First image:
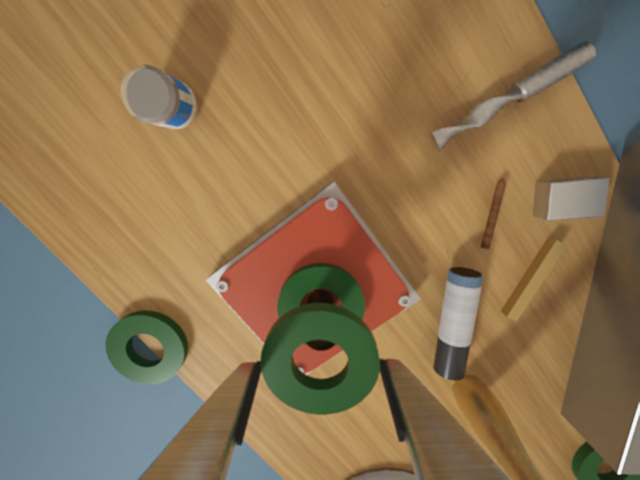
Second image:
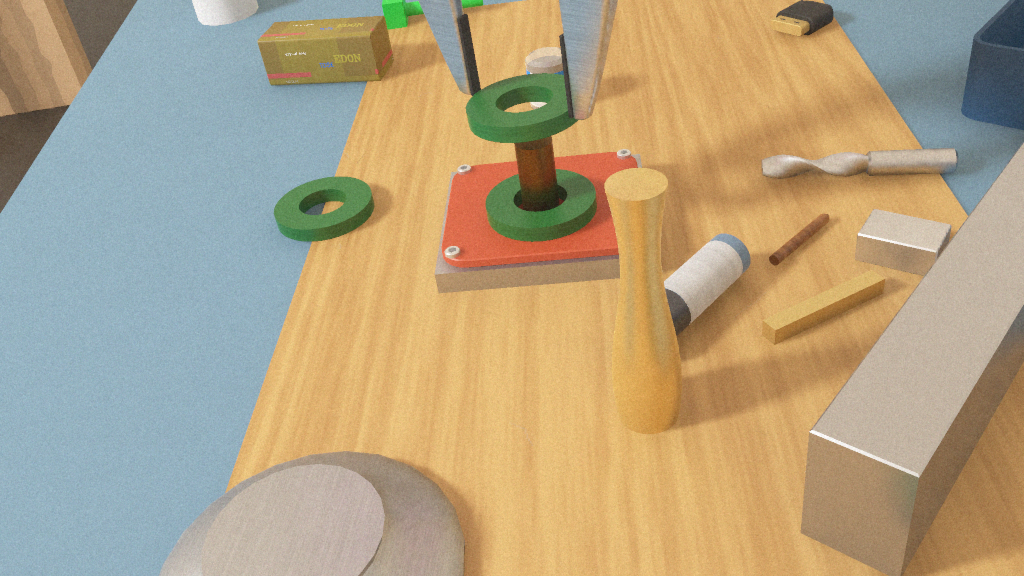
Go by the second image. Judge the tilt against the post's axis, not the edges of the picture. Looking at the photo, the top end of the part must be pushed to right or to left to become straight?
right

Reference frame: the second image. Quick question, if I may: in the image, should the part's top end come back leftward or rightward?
It should come back 2° rightward.

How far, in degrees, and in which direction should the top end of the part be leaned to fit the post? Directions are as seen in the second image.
2° to the right

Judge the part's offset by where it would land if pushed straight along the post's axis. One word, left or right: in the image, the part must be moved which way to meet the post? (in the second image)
right

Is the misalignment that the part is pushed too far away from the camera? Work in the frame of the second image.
No
